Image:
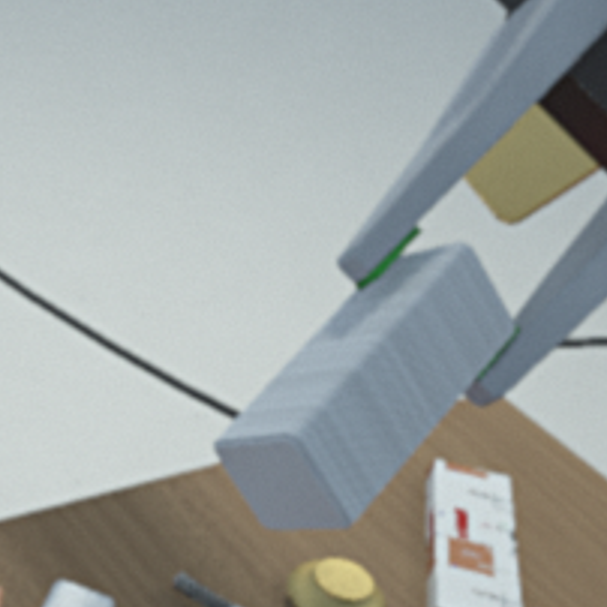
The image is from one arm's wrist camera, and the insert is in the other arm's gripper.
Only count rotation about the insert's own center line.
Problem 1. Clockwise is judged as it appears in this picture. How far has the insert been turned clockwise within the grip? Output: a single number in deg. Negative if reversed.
18.9
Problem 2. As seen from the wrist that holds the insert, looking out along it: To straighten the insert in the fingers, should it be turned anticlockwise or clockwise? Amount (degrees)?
clockwise, 18.9°
